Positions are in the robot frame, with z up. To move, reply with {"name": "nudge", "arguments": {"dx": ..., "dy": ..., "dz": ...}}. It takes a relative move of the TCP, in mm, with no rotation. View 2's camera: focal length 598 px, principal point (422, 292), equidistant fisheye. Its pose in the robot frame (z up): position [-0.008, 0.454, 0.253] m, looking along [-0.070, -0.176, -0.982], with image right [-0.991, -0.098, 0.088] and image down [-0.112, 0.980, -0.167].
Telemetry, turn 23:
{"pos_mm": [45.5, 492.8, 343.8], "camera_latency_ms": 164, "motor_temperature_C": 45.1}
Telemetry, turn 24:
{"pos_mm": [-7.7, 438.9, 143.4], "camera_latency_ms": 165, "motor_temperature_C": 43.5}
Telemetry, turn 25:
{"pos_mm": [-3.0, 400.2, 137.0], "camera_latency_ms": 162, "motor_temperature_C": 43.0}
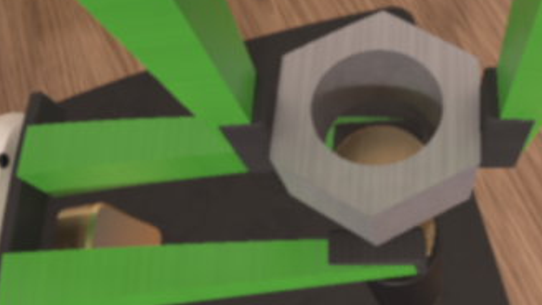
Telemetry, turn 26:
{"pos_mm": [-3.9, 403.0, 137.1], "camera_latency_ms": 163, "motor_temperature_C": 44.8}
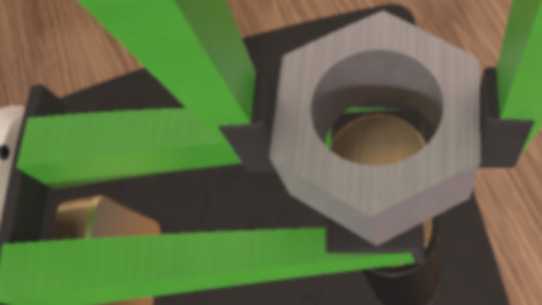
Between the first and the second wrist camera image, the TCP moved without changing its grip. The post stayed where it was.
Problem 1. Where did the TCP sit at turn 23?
[45.5, 492.8, 343.8]

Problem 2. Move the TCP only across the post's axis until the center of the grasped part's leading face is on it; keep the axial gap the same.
{"name": "nudge", "arguments": {"dx": 1.2, "dy": 1.4, "dz": -0.1}}

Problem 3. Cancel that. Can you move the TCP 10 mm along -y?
{"name": "nudge", "arguments": {"dx": 0.0, "dy": -10.0, "dz": 0.0}}
